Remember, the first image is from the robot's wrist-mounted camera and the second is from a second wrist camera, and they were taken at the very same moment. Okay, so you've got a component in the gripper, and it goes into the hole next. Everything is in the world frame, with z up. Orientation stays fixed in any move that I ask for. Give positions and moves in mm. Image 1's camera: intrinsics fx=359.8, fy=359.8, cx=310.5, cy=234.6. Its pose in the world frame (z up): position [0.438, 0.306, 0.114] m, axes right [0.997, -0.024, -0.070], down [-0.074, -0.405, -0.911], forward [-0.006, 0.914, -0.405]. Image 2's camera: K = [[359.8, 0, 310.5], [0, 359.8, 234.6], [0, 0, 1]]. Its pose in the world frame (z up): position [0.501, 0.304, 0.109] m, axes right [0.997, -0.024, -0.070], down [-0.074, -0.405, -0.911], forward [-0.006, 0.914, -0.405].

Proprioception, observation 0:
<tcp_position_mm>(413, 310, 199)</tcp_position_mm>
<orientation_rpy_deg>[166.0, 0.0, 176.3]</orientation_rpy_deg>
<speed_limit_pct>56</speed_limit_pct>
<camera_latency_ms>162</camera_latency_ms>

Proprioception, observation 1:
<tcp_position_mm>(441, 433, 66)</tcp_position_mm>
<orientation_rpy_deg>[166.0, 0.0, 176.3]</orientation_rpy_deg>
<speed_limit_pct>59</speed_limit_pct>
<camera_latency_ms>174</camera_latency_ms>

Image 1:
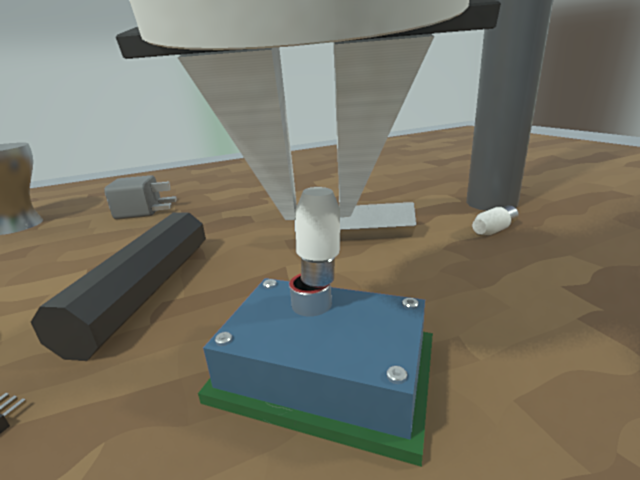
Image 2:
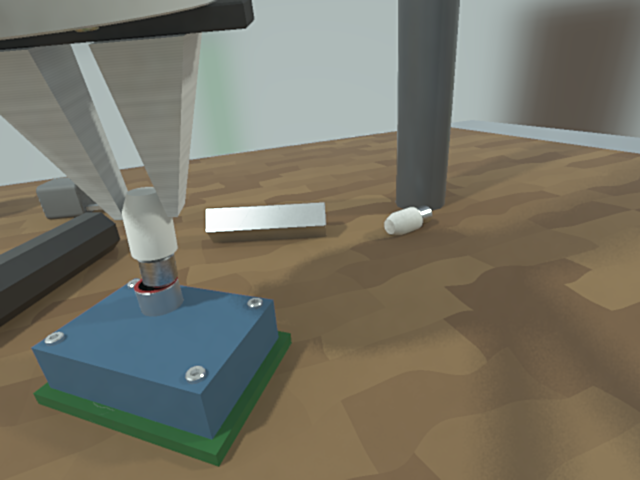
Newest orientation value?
[166.0, 0.0, 176.3]
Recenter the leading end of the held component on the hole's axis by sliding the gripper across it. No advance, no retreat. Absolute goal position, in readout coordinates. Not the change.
(438, 435, 66)
